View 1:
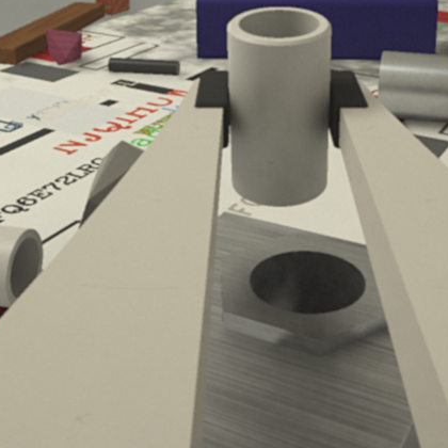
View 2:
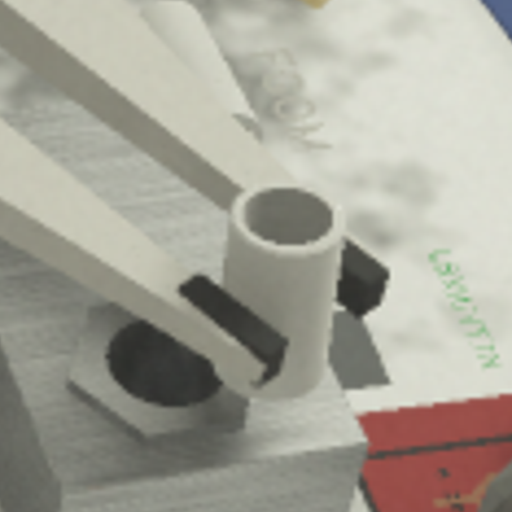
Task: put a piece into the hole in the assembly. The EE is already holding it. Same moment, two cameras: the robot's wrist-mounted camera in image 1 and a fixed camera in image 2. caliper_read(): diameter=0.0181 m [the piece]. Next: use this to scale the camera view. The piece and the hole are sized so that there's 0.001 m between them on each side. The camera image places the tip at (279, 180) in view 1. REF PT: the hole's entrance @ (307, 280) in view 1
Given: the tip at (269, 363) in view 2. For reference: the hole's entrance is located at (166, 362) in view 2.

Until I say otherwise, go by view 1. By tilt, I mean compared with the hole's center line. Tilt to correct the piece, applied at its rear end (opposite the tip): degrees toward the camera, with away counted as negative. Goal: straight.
-7°
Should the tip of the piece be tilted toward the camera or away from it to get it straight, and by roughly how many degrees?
Toward the camera, 7°
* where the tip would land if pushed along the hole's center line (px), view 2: (257, 408)
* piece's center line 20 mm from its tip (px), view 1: (279, 84)
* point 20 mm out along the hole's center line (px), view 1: (309, 173)
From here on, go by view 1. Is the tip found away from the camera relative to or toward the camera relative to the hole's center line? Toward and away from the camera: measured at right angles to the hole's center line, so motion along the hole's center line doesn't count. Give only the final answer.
away
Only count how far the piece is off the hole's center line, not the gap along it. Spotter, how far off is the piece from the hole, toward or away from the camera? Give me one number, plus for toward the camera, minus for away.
-16.4 mm
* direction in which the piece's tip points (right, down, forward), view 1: [0.02, 0.93, 0.38]
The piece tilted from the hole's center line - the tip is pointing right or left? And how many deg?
right, 1°
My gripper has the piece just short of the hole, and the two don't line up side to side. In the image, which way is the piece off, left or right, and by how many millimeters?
Left, 5.3 mm
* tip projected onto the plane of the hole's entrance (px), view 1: (278, 233)
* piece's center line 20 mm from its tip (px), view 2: (280, 272)
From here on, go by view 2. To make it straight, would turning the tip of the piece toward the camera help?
No
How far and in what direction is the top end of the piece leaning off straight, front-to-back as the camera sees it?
5° away from the camera
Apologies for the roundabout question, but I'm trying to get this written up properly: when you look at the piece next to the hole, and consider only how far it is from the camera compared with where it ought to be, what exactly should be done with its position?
Move it farther from the camera
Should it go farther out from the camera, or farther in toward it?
Farther out from the camera, 5.6 mm.
